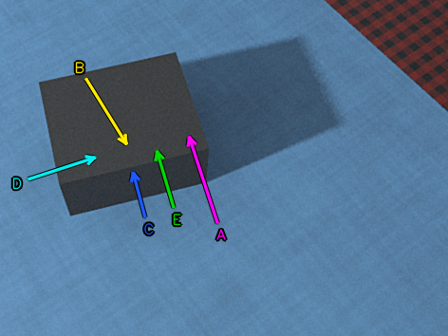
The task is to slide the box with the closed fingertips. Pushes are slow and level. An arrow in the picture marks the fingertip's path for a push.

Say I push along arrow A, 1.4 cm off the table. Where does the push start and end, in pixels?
From (217, 222) to (189, 137)

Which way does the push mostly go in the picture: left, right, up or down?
up

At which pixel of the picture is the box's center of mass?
(123, 133)

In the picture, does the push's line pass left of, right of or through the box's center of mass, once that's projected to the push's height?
Right of it

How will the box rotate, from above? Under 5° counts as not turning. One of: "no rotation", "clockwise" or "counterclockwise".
counterclockwise
